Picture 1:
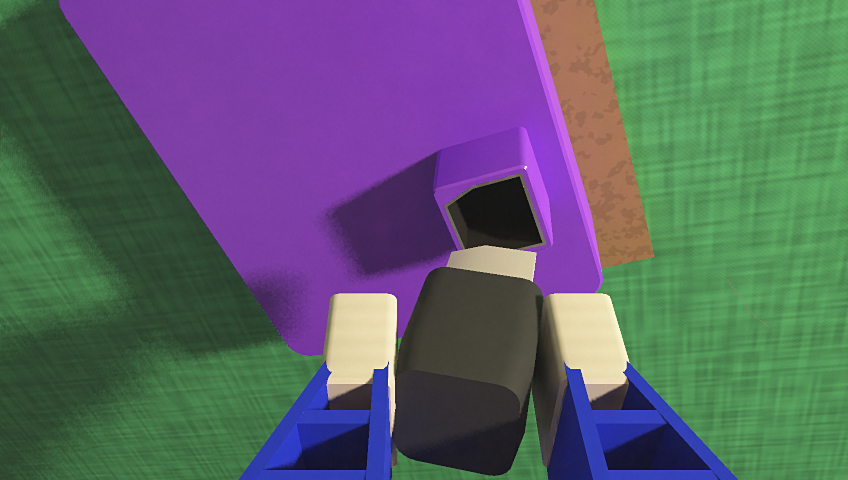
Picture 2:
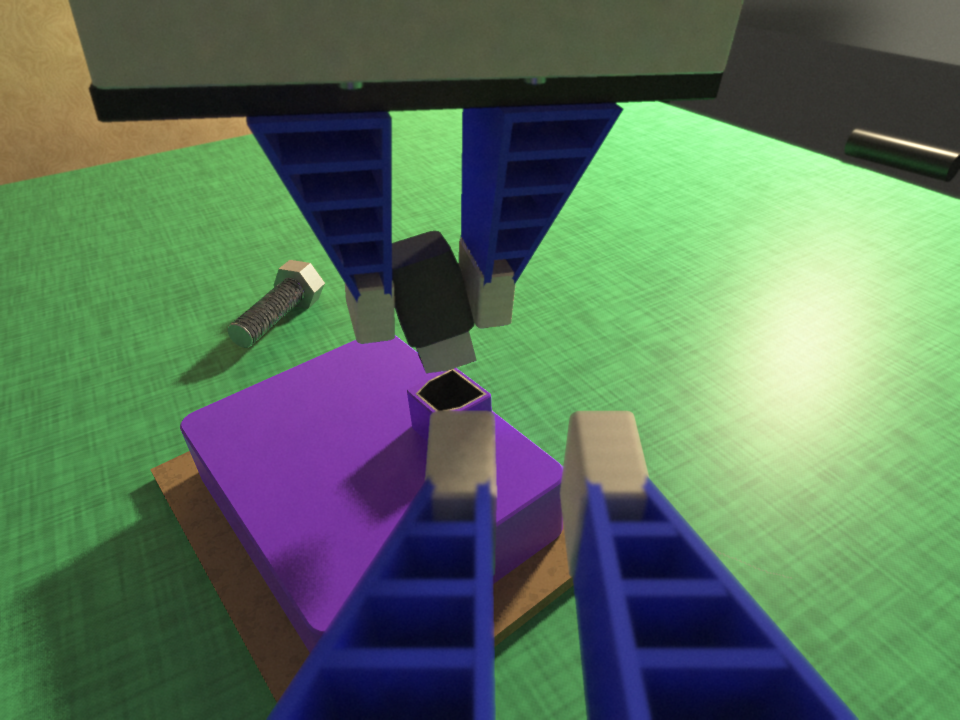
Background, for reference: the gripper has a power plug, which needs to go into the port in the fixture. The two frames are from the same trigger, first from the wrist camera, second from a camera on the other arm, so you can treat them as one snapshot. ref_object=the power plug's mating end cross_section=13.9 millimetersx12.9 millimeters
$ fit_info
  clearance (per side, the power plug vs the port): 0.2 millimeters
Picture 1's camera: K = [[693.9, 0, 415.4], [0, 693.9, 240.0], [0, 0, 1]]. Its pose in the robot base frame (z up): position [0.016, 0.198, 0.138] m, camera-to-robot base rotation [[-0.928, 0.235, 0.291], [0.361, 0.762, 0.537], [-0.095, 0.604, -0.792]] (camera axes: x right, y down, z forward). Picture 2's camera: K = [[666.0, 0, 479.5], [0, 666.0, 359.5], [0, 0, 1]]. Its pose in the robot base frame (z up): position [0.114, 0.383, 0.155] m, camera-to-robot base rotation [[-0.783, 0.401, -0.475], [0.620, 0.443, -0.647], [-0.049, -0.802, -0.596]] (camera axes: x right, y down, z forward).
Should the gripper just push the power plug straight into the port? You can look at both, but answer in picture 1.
Not yet. Tilt the power plug's tail end 7.7° right and 5.9° farther from the camera, pivoting on its tip. Roll it 21.5° counterclockwise, as seen from its tail end. Move the power plug 2.4 mm closer to the camera. Then guide it straight in.
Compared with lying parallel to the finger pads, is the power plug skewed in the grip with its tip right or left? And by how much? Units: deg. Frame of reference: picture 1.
right, 13.5°
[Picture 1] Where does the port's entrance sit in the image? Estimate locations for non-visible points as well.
[493, 220]
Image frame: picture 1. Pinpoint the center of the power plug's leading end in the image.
[490, 282]
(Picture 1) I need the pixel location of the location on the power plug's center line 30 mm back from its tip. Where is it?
[455, 420]
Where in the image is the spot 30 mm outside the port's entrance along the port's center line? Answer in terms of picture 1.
[491, 346]
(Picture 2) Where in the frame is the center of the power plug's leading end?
[446, 356]
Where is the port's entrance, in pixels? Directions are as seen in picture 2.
[448, 392]
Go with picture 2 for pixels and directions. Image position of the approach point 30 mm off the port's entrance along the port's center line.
[439, 297]
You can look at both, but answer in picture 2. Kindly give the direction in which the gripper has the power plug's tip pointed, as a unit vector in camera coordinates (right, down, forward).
[0.21, 0.81, 0.54]
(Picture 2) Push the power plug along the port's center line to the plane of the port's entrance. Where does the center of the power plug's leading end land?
[450, 397]
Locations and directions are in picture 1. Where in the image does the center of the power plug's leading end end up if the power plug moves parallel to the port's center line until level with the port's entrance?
[491, 231]
